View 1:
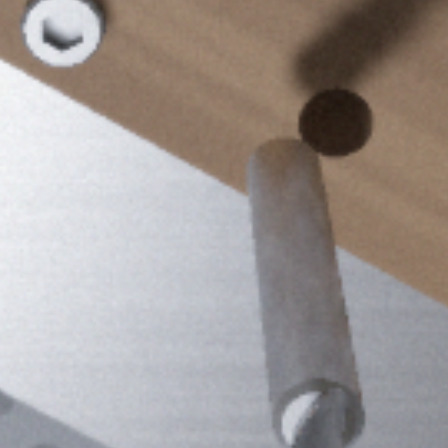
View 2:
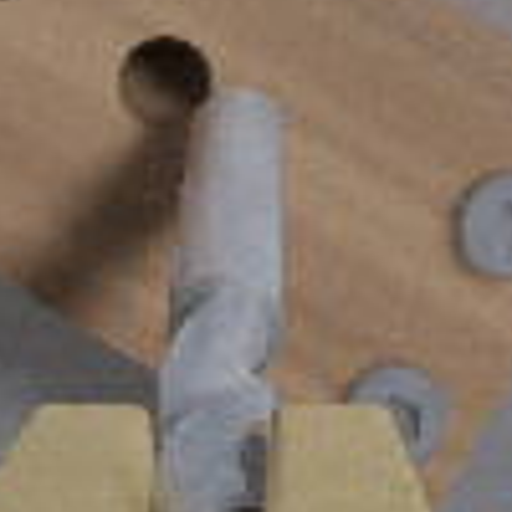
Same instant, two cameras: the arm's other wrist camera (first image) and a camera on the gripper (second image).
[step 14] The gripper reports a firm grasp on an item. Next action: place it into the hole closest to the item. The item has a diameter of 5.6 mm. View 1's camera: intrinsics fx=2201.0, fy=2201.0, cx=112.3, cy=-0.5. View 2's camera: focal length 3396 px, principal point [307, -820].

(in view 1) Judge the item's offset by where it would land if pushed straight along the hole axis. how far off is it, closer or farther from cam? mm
closer, 1.0 mm
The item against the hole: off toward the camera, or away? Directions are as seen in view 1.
toward the camera
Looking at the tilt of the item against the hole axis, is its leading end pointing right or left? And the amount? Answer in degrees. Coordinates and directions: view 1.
Left, 1 degree
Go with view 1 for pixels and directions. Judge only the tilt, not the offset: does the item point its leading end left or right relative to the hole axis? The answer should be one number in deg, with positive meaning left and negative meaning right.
1
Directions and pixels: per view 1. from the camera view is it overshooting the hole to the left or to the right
to the left
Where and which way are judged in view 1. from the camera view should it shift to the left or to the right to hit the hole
to the right
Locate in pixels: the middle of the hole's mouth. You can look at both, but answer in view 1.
[335, 123]
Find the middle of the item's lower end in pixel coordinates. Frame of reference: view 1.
[283, 168]
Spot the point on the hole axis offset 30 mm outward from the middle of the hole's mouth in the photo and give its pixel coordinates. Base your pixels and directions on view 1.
[361, 311]
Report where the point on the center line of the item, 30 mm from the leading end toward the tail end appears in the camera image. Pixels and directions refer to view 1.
[312, 375]
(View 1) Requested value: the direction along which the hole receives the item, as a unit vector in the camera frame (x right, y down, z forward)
[0.04, -0.37, 0.93]
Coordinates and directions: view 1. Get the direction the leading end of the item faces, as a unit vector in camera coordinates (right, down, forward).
[0.01, -0.36, 0.93]
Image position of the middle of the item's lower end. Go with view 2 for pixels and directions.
[237, 131]
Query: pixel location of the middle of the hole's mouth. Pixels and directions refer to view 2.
[164, 84]
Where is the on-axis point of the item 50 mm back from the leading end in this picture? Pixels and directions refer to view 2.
[214, 442]
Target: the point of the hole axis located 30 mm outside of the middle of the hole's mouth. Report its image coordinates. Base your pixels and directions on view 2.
[155, 230]
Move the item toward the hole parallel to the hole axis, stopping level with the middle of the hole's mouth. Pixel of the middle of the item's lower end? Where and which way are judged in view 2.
[236, 91]
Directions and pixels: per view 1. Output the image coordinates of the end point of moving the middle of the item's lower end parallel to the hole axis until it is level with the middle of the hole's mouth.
[279, 117]
